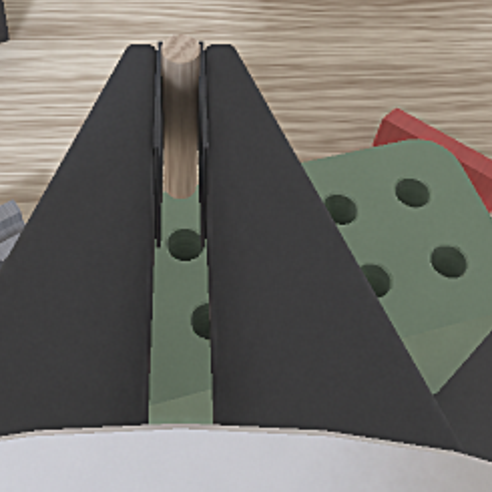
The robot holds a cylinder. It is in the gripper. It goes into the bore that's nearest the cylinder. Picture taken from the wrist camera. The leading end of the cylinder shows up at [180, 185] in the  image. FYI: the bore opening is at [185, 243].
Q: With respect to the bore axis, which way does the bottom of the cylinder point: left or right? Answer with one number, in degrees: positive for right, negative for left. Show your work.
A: Bottom at [180, 185]
30 mm back along its center line: [180, 62]
If it were straight, that would be at [192, 62]
The difference has a component of 11.9 px left
At about 7.62 px/mm, that's 11.9 / 7.62 = 1.6 mm
Its upper end leans asin(1.6 / 30) = 3° that way, so its bottom points right
Answer: +3

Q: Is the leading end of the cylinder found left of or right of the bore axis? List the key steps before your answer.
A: Bottom at [180, 185], bore at [185, 243]
Gap along the axis ≈ 14.1 mm
Pushed straight in, it lands at [176, 229]
Its miss has a component of 10.3 px left
Scale that way ≈ 5.79 px/mm
Offset = 10.3 / 5.79 = 1.8 mm
Answer: left

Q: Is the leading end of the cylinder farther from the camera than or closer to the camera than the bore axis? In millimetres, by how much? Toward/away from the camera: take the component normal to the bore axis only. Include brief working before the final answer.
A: Bottom at [180, 185], bore at [185, 243]
Gap along the axis ≈ 14.1 mm
Pushed straight in, it lands at [176, 229]
Its miss has a component of 12.8 px farther from the camera
Scale that way ≈ 5.1 px/mm
Offset = 12.8 / 5.1 = 2.5 mm
Answer: 2.5 mm farther
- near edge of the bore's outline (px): [183, 259]
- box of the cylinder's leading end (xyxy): [165, 172, 196, 199]
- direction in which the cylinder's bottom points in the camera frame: [0.00, 0.61, 0.80]
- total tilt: 3°
